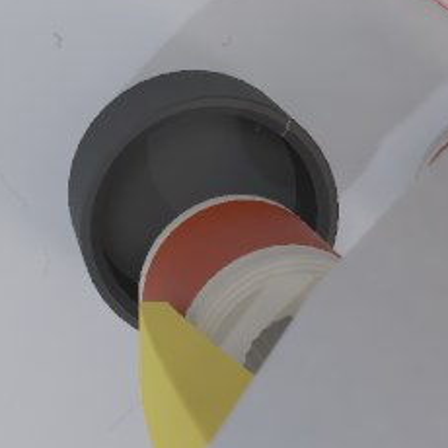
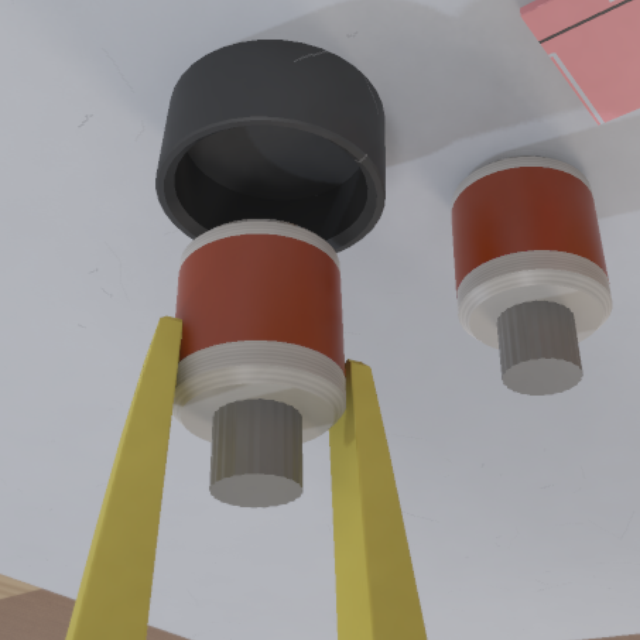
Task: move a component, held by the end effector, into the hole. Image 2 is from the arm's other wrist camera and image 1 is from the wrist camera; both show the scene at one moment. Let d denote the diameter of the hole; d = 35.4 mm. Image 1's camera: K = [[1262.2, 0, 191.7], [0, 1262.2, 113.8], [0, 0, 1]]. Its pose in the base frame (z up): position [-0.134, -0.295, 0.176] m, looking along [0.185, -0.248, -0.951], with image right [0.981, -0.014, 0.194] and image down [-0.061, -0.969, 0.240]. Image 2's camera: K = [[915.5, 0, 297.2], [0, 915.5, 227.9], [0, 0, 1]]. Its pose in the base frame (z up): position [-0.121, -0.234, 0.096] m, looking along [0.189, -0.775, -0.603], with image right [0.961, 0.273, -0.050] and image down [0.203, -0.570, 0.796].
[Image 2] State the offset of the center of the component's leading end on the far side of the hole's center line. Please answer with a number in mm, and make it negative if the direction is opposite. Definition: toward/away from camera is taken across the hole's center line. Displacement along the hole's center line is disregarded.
6
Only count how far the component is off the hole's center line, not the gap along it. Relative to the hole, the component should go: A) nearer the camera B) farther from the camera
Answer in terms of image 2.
A
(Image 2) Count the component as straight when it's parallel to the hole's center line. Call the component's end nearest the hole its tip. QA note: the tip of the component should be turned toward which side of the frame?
Right
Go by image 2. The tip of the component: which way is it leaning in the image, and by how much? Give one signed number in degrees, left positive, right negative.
4°
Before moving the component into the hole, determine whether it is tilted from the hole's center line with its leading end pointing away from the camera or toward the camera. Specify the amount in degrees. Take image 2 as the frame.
0°
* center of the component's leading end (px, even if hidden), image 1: x=228, y=281
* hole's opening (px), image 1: x=212, y=224
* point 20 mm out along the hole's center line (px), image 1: x=241, y=270
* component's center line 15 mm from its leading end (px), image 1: x=258, y=319
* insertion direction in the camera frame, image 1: [-0.19, -0.24, 0.95]
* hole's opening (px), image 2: x=270, y=198
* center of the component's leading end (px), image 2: x=260, y=259
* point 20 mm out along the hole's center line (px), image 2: x=262, y=290
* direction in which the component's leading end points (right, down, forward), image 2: [-0.01, -0.80, 0.60]
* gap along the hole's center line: 10 mm
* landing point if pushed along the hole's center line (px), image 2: x=264, y=217
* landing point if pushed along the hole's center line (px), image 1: x=214, y=258
